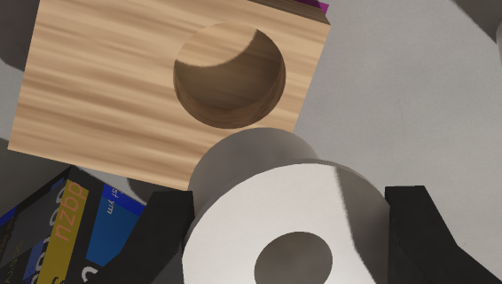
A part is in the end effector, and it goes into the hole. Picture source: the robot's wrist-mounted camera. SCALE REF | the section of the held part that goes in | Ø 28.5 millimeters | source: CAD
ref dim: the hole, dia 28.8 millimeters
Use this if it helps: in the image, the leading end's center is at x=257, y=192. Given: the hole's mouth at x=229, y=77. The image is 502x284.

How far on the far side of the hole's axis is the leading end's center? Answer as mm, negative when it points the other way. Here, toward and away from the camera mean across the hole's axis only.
8

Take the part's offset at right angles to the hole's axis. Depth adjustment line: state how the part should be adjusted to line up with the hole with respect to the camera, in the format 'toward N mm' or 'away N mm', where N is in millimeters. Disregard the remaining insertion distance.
toward 8 mm

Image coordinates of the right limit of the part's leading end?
x=324, y=177

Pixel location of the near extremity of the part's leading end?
x=248, y=128

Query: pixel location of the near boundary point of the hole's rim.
x=222, y=23

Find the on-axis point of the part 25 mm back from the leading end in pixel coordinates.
x=290, y=259

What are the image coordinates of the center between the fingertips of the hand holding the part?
x=290, y=235

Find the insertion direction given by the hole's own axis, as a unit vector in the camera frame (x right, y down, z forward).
[-0.12, -0.39, 0.92]

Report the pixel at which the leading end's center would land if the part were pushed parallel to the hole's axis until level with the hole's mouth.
x=243, y=104

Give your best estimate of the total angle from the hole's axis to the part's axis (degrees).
9 degrees
